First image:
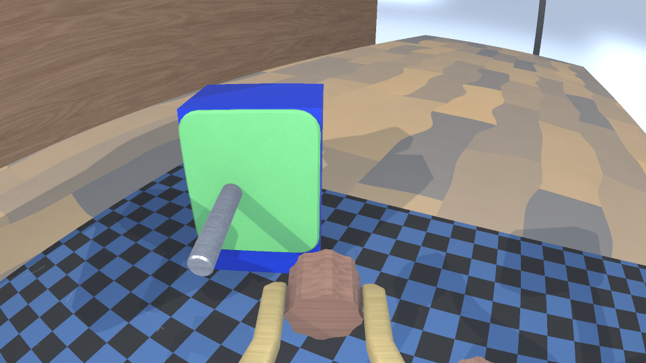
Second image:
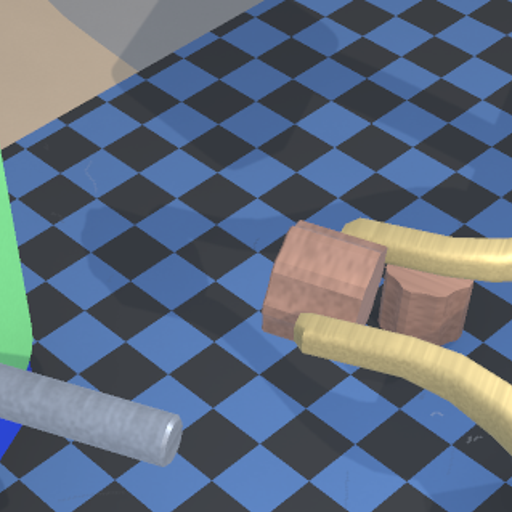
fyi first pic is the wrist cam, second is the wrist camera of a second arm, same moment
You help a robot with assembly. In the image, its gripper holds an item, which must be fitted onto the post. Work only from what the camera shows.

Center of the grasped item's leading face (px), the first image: (324, 273)
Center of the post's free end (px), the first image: (199, 267)
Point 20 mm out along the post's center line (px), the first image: (178, 319)
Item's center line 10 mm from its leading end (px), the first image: (324, 302)
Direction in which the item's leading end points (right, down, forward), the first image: [0.00, -0.54, 0.84]
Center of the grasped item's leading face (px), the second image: (280, 276)
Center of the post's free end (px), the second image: (173, 442)
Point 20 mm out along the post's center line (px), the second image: (299, 479)
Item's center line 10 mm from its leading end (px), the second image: (338, 294)
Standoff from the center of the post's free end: 3.9 mm
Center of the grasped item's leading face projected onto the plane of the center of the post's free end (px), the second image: (257, 270)
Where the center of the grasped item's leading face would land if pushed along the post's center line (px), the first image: (324, 263)
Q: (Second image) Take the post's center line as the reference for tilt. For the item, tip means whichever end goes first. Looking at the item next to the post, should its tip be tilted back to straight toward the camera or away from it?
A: Its tip should be tilted back away from the camera.
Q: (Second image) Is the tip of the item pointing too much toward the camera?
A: Yes
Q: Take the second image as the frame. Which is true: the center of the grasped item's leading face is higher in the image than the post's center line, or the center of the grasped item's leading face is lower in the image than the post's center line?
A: Higher
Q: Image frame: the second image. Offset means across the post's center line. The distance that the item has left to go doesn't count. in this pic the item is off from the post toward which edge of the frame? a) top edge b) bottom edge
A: a
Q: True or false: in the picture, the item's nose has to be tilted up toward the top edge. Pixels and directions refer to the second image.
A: False
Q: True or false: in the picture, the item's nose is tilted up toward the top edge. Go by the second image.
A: True
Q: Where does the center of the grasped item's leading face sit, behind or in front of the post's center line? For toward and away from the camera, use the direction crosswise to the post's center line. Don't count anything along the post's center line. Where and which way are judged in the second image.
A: Behind
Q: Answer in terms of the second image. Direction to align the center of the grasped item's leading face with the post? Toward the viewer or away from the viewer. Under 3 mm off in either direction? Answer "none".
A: Toward
